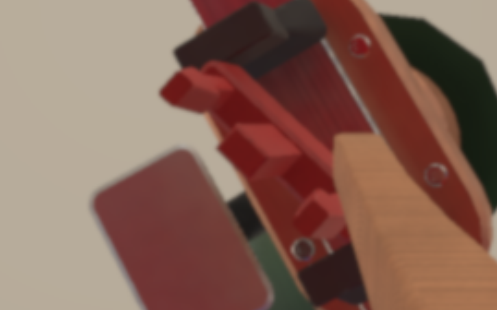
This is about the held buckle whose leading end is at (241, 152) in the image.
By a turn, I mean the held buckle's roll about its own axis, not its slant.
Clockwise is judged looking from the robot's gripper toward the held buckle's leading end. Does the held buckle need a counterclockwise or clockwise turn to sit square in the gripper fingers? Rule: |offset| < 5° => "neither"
counterclockwise
